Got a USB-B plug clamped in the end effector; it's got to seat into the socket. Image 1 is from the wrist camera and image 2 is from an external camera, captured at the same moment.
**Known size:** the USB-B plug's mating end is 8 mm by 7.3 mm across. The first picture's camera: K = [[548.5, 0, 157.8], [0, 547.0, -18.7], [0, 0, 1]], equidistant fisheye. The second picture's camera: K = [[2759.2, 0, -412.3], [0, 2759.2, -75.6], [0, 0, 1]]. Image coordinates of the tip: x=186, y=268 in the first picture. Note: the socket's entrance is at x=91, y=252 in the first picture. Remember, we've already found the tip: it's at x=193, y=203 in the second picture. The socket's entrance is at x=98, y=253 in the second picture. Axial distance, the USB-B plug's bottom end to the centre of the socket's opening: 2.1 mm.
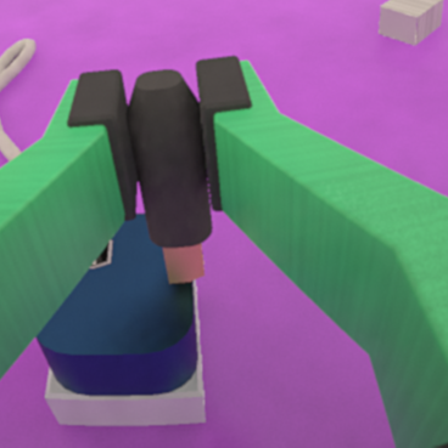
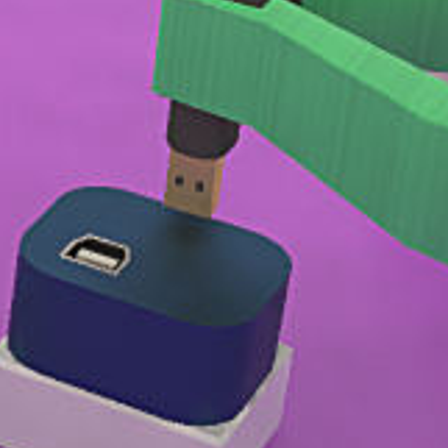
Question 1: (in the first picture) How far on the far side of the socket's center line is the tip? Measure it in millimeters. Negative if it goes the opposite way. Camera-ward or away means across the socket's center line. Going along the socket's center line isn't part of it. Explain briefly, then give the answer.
The first picture: tip at x=186, y=268, socket at x=91, y=252
The second picture: tip at x=193, y=203, socket at x=98, y=253
Let g be the gap along the axis, d the offset away from the first picture's camera, and s the offset to the right in the first picture
s ≈ 19.7 mm
In the first picture it looks -8.4 mm out along the axis: 0.68 g + 0.72 d - 0.08 s = -8.4
In the second picture it looks 14.3 mm across the axis (right is positive): -0.99 d + 0.16 s = 14.3
Solving: g = 1.9 mm, d = -11.3 mm
Final answer: -11.3
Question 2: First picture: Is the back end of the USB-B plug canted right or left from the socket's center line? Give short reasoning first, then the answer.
Tip at x=186, y=268
30 mm back along its center line: x=170, y=159
If it were straight, that would be at x=175, y=161
The difference has a component of 5.0 px left
At about 5.62 px/mm, that's 5.0 / 5.62 = 0.9 mm
Its back end leans asin(0.9 / 30) = 2° that way, so its tip points right
Final answer: Left
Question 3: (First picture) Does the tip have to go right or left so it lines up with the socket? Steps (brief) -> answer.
Tip at x=186, y=268, socket at x=91, y=252
Gap along the axis ≈ 2.1 mm
Pushed straight in, it lands at x=187, y=274
Its miss has a component of 90.5 px right
Scale that way ≈ 4.59 px/mm
Offset = 90.5 / 4.59 = 19.7 mm
Final answer: Left
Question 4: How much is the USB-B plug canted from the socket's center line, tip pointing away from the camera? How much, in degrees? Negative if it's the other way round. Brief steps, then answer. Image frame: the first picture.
If it were straight, the USB-B plug would be seen about 40° from end-on
It's seen about 41° from end-on
Its back end leans 41 - 40 = 1° away from the camera, so its tip points towards the camera
Final answer: -1
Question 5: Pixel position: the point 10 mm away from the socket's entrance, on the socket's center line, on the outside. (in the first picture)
x=83, y=222
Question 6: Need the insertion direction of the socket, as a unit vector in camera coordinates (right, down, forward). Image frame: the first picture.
[0.09, 0.94, 0.34]
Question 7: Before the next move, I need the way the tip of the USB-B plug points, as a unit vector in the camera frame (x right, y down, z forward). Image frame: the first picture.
[0.13, 0.94, 0.32]
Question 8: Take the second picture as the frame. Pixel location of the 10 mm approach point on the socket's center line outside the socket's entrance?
x=106, y=200
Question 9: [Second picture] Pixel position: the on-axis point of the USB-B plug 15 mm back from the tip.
x=203, y=125
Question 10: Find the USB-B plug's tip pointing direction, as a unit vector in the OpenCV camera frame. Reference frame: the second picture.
[-0.01, 0.90, 0.44]
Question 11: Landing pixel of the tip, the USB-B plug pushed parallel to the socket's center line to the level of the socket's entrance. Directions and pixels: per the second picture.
x=192, y=214
